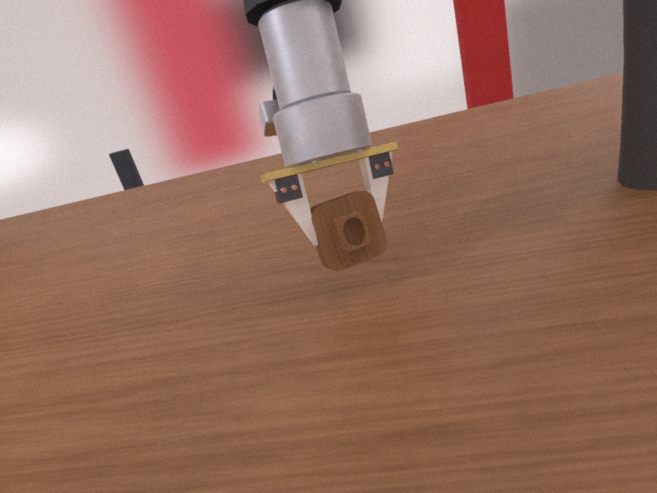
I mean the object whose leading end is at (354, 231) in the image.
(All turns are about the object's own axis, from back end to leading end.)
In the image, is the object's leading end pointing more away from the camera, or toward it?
toward
